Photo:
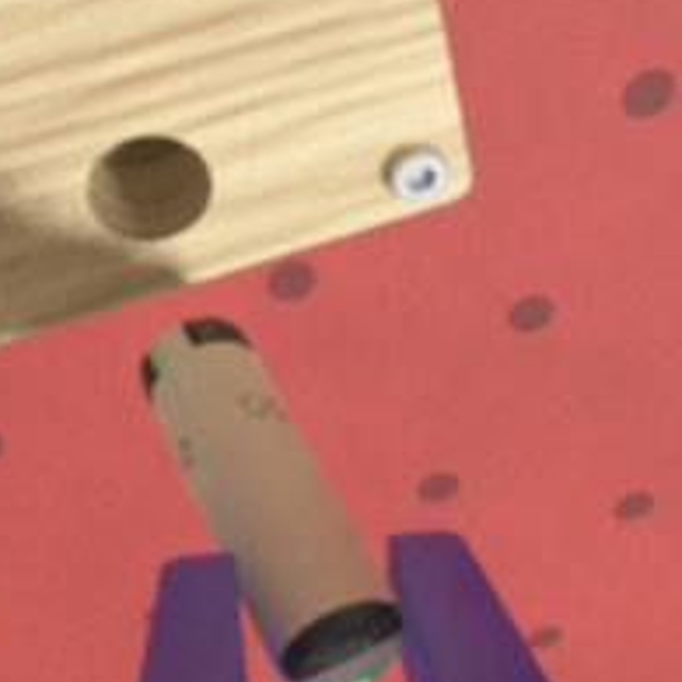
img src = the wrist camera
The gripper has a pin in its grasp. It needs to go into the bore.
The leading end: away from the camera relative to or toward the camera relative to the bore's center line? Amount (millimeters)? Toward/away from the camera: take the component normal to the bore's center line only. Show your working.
Leading end at (190, 355), bore at (149, 189)
Gap along the axis ≈ 8.7 mm
Pushed straight in, it lands at (181, 303)
Its miss has a component of 117.3 px away from the camera
Scale that way ≈ 7.54 px/mm
Offset = 117.3 / 7.54 = 15.6 mm
Answer: 15.6 mm away
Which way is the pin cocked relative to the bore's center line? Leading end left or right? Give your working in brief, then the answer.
Leading end at (190, 355)
30 mm back along its center line: (297, 560)
If it were straight, that would be at (228, 576)
The difference has a component of 70.0 px right
At about 11.11 px/mm, that's 70.0 / 11.11 = 6.3 mm
Its back end leans asin(6.3 / 30) = 12° that way, so its leading end points left
Answer: Left
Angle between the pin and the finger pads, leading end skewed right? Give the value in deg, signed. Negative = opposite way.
-16
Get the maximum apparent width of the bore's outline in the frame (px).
127
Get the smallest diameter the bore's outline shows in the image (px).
106
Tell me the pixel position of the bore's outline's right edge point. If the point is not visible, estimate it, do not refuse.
(212, 179)
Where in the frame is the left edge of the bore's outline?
(86, 200)
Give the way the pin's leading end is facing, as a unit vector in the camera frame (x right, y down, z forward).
[-0.36, -0.64, 0.68]
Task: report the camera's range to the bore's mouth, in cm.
13.8 cm
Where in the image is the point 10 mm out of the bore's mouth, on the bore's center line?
(159, 248)
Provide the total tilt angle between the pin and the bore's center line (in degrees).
12
